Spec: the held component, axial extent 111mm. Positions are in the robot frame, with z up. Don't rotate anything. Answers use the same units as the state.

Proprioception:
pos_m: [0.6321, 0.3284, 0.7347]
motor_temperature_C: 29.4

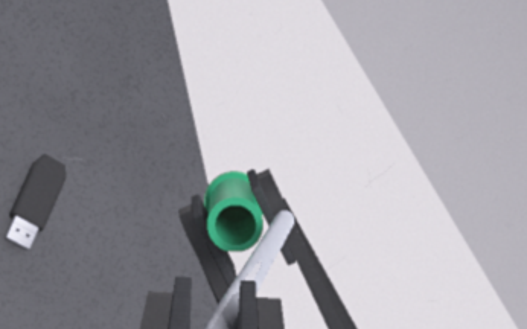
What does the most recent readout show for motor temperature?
29.4 C
